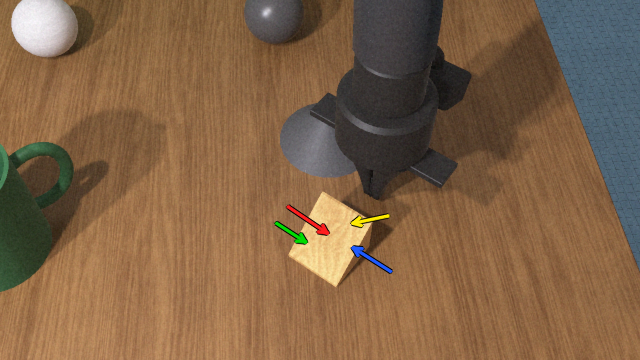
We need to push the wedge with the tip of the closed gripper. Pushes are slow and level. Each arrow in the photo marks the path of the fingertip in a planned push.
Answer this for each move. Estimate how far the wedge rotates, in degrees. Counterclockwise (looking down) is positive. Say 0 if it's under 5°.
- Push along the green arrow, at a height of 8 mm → 12
